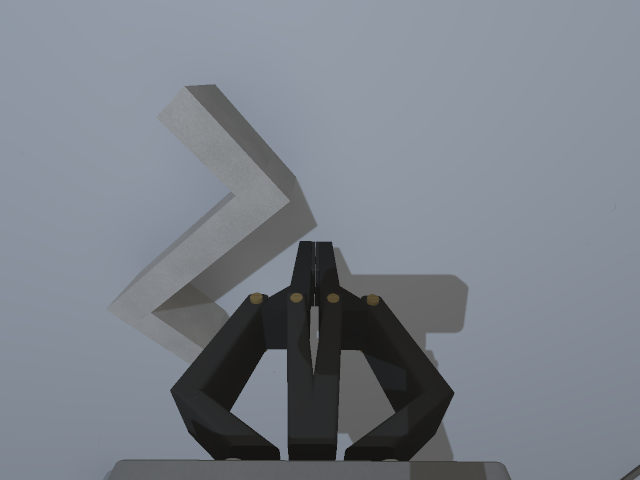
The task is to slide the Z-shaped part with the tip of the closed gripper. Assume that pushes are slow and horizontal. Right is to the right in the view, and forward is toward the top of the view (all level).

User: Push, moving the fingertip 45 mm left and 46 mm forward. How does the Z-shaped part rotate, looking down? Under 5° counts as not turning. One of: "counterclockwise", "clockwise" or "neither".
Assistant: counterclockwise

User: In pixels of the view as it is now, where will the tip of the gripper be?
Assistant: (216, 174)
